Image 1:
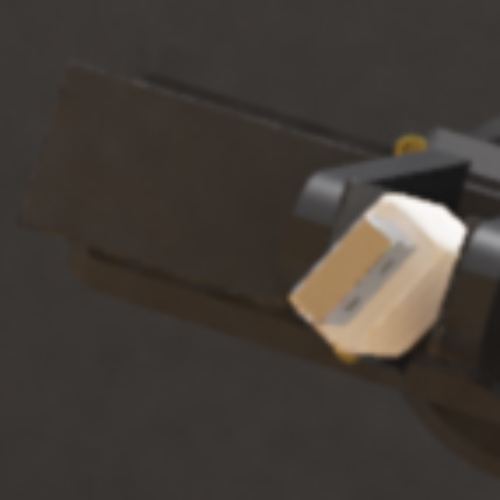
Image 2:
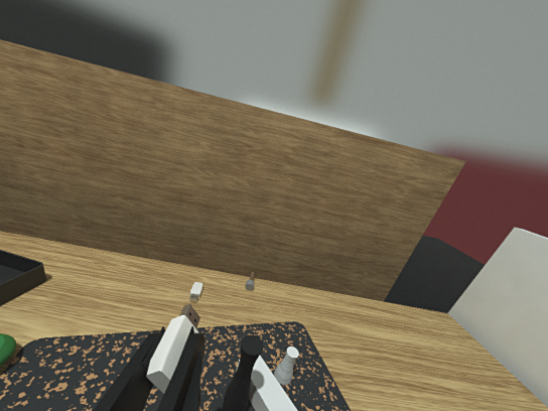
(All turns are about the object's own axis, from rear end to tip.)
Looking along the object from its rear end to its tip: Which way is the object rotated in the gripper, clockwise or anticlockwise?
anticlockwise
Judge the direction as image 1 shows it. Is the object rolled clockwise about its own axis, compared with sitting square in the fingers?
yes
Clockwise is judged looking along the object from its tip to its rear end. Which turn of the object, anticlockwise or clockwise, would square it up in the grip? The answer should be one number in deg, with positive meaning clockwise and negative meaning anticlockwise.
-26
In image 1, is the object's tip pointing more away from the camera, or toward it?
toward
